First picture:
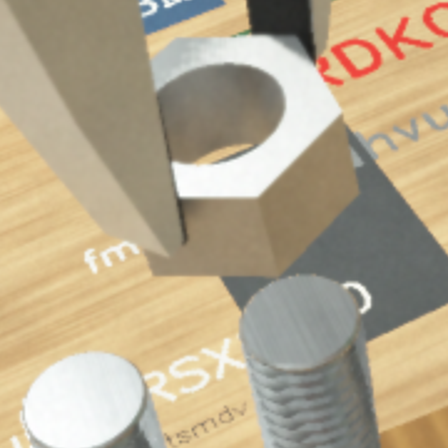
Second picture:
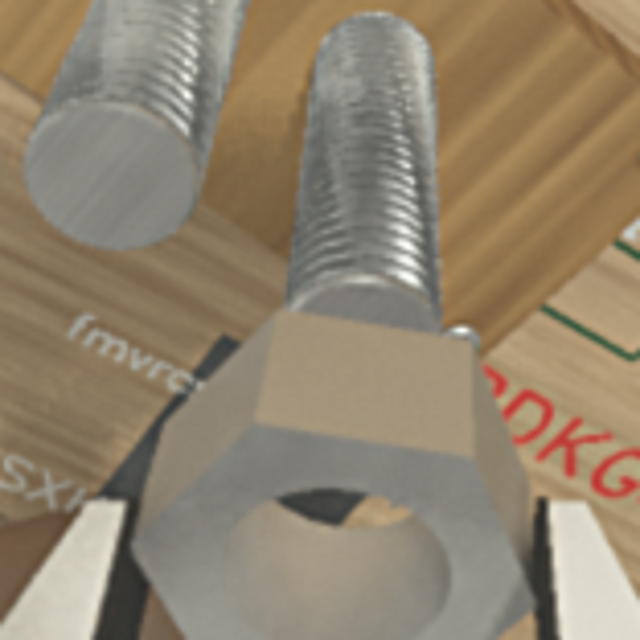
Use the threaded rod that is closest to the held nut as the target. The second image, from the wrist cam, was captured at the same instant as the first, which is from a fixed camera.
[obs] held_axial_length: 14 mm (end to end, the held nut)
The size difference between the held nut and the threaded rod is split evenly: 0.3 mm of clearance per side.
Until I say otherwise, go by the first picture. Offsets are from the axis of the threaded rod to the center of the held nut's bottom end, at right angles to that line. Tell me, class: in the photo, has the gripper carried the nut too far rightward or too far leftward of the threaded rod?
It has carried it too far leftward.
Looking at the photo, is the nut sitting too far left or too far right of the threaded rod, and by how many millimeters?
Too far left, 4 mm
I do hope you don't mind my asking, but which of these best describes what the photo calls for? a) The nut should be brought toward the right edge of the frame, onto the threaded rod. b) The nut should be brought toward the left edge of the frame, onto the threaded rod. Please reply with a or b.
a
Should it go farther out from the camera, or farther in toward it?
Farther in toward the camera, 3 mm.
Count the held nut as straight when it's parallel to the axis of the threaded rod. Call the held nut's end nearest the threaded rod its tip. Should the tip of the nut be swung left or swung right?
It should be swung left.
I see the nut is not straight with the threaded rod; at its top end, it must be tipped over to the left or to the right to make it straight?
It must be tipped to the right.
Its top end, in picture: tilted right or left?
left
